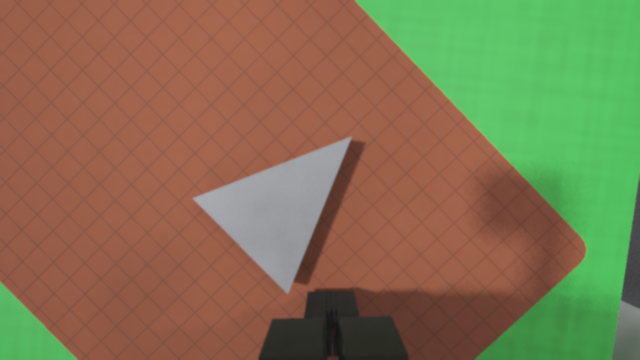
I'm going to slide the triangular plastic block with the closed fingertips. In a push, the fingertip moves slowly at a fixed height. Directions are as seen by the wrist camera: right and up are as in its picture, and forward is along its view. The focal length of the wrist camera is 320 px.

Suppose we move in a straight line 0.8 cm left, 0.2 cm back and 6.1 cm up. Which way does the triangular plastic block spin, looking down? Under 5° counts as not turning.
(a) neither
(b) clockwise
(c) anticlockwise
c
